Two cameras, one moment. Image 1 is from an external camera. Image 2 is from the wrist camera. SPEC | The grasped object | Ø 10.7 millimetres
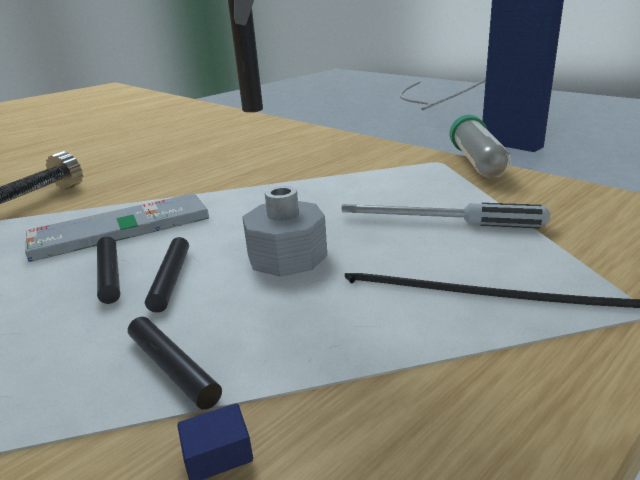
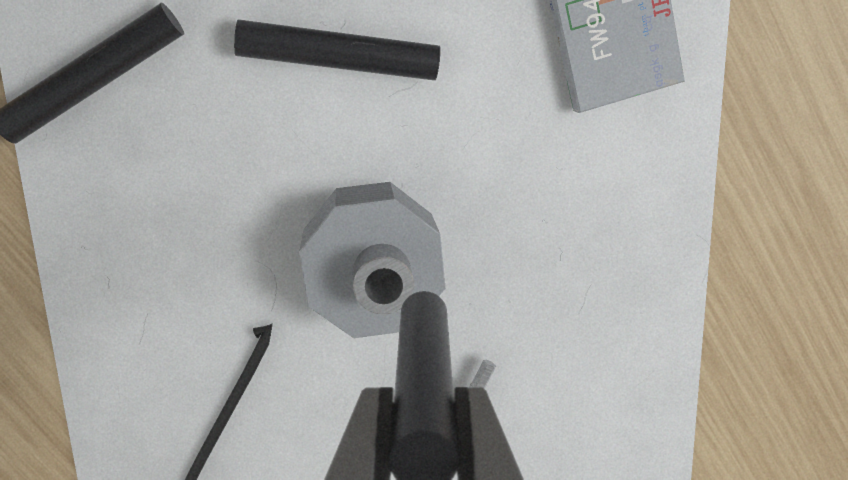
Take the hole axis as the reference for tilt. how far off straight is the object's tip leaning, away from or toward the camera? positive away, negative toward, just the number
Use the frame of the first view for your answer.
+6°
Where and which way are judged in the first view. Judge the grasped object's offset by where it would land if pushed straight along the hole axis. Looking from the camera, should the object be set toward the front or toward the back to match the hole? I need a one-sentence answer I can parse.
It should be set toward the front.
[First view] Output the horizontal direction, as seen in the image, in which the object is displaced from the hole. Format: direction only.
left
